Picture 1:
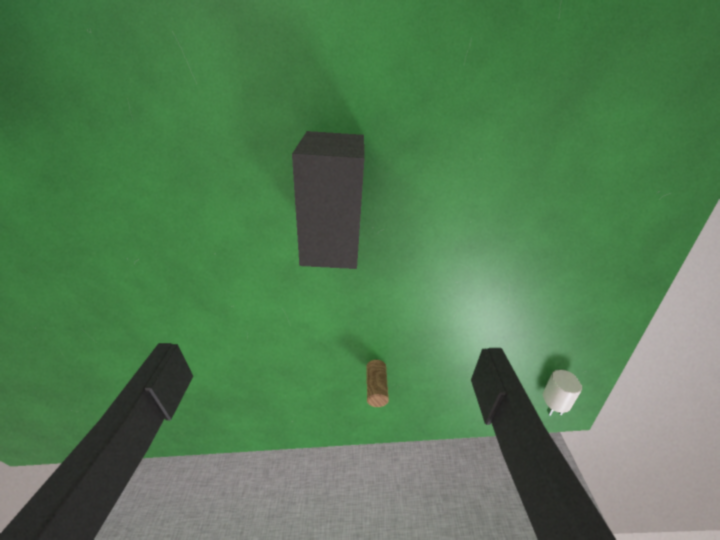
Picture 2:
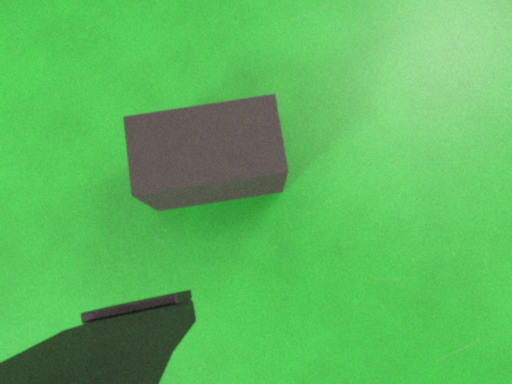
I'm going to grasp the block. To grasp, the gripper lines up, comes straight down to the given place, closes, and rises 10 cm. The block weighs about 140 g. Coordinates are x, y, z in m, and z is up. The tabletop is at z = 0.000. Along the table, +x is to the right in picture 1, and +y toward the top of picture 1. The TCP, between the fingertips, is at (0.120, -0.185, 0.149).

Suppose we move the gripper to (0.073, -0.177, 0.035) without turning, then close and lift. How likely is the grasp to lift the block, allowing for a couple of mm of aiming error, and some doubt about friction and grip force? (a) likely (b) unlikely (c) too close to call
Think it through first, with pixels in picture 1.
Open fingertips: (191, 210) and (356, 212)
Their height above the table: 0.035 m
Way in: a finger hits the block at (358, 212).
Answer: b

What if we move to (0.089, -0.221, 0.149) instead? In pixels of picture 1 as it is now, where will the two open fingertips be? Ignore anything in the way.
(144, 412) and (389, 415)

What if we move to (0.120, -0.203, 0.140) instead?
(209, 371) and (460, 374)

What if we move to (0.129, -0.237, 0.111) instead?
(262, 364) and (451, 367)

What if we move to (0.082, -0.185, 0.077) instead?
(178, 255) and (371, 258)

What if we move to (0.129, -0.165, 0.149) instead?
(194, 322) and (515, 326)

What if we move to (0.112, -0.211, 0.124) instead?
(210, 353) and (432, 356)

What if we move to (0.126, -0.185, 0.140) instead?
(212, 341) and (484, 345)

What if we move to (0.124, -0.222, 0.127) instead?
(238, 371) and (454, 374)
